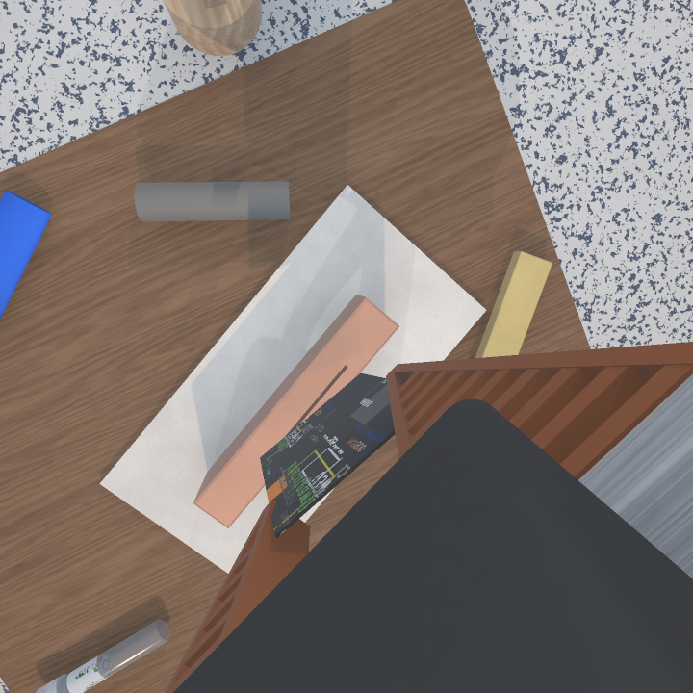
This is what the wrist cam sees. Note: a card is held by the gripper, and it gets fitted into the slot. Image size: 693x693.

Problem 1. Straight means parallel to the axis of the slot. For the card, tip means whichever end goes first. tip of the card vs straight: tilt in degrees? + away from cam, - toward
+7°
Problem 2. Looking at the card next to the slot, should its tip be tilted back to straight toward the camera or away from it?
Its tip should be tilted back toward the camera.
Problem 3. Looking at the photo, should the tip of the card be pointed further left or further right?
It should be pointed further right.
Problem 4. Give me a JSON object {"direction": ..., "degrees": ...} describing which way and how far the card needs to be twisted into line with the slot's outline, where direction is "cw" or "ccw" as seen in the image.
{"direction": "ccw", "degrees": 12}
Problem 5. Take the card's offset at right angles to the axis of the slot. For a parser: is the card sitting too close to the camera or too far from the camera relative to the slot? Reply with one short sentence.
It is too close to the camera.
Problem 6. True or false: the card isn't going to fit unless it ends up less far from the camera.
False
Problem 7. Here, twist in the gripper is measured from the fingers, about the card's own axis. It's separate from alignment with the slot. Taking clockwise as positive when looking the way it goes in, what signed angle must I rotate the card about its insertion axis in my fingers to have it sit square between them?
-12°
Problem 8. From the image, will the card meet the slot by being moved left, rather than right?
Yes
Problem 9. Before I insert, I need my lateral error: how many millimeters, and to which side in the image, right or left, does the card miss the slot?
2.3 mm, right
